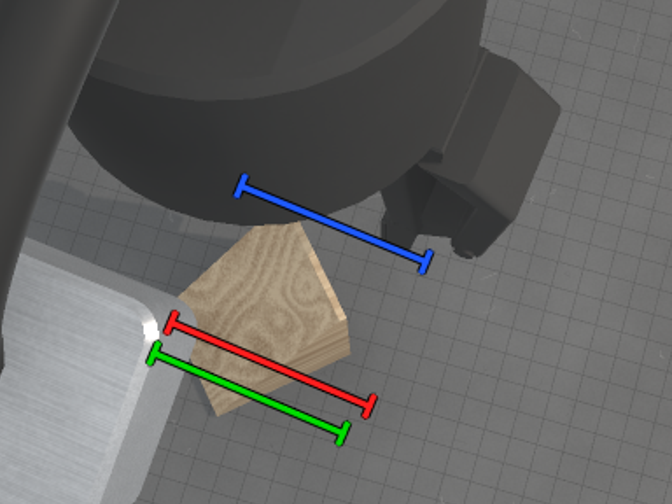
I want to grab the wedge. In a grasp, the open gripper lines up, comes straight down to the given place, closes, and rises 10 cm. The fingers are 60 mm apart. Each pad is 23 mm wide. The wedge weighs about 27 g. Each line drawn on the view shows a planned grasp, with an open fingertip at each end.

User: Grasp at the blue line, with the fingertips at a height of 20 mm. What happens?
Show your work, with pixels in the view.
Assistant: Open fingertips: (240, 186) and (425, 261)
Way in: clear.
The fingers overlap it by 30 mm from their tips.
They only catch its edge, so the first finger pushes it aside.
Answer: A finger catches its edge, and pushes it aside.
